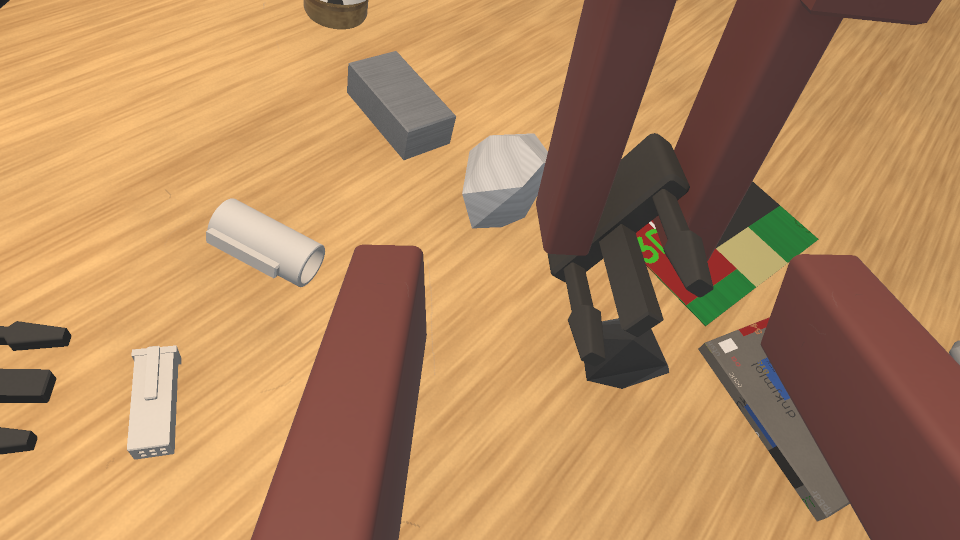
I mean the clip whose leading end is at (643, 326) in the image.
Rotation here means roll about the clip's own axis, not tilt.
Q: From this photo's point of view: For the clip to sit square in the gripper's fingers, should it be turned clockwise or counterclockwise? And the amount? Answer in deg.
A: Counterclockwise, 31°
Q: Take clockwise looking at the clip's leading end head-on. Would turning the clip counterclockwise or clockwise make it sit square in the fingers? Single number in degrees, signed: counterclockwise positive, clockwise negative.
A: 31
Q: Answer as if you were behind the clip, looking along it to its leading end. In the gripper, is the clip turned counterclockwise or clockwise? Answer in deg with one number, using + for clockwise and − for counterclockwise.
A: -31
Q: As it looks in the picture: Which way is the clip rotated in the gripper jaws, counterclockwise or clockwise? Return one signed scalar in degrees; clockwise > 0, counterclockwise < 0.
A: 31
